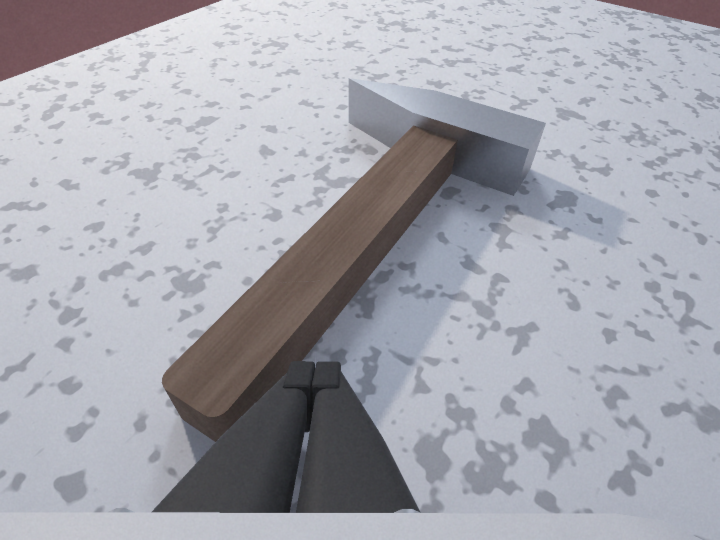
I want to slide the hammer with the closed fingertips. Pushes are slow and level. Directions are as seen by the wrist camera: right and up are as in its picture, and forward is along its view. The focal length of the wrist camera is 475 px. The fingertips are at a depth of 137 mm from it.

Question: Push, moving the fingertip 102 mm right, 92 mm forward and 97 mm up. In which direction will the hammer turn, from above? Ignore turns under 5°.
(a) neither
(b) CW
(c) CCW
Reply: c
